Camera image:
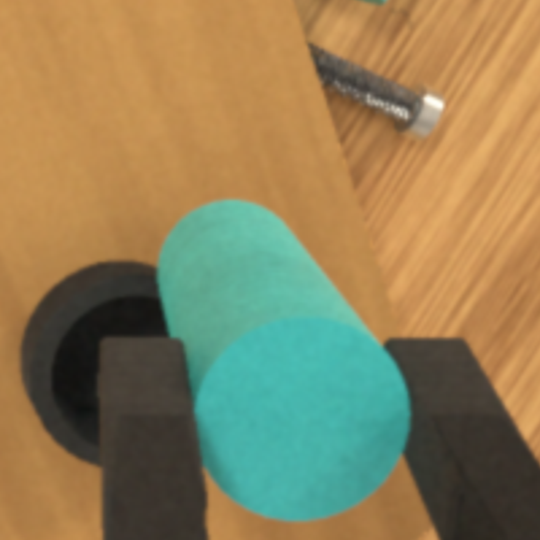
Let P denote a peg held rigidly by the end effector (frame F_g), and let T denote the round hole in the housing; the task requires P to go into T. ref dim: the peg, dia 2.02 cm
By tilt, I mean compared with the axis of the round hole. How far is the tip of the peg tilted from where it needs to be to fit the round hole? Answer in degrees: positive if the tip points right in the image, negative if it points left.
+11°

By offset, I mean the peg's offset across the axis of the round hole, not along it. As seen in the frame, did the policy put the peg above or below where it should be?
Above

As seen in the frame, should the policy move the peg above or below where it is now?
Below

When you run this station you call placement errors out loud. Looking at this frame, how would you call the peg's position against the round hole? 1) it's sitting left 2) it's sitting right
2

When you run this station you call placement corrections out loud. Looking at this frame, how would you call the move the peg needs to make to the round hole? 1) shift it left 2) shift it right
1
